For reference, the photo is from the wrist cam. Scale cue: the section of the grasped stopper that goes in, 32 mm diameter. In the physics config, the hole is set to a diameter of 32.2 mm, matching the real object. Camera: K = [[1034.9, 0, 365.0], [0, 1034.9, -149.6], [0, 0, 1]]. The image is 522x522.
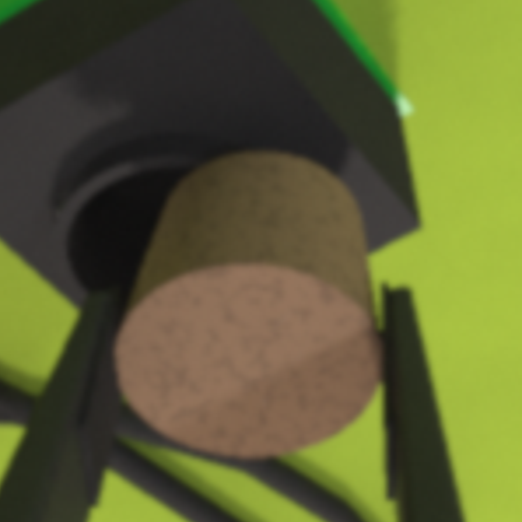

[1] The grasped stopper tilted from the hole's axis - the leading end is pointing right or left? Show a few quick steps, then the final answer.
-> Leading end at [262, 231]
20 mm back along its center line: [251, 345]
If it were straight, that would be at [263, 349]
The difference has a component of 11.6 px left
At about 7.76 px/mm, that's 11.6 / 7.76 = 1.5 mm
Its tail end leans asin(1.5 / 20) = 4° that way, so its leading end points right
Answer: right
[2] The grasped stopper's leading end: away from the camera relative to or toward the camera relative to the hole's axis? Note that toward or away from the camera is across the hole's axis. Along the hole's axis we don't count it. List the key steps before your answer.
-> Leading end at [262, 231], hole at [174, 248]
Gap along the axis ≈ 4.1 mm
Pushed straight in, it lands at [262, 211]
Its miss has a component of 37.1 px toward the camera
Scale that way ≈ 4.95 px/mm
Offset = 37.1 / 4.95 = 7.5 mm
Answer: toward
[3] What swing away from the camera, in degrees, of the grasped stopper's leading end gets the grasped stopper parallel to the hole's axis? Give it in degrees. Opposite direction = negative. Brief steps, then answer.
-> If it were straight, the grasped stopper would be seen about 46° from end-on
It's seen about 44° from end-on
Its tail end leans 46 - 44 = 2° toward the camera, so its leading end points away from the camera
Answer: -2
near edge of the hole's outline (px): [176, 166]
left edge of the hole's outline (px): [65, 248]
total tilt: 5 degrees
